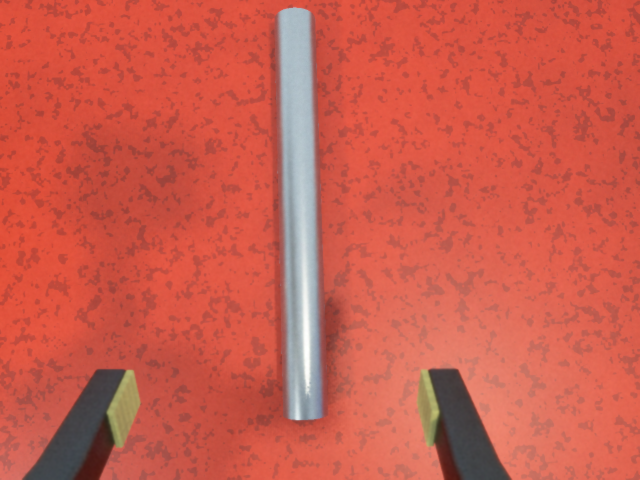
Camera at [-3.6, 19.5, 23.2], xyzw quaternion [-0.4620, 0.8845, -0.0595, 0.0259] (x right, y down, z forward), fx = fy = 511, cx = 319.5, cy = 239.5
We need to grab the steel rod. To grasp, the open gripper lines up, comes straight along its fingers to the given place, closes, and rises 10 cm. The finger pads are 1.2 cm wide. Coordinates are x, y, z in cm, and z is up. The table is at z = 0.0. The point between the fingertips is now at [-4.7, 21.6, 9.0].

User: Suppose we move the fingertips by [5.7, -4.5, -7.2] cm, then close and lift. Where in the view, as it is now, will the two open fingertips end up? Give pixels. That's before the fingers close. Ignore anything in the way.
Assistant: [213, 184] and [391, 185]

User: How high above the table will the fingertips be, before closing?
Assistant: 1.8 cm

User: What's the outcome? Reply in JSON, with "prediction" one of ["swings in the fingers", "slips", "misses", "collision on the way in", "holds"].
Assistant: {"prediction": "slips"}
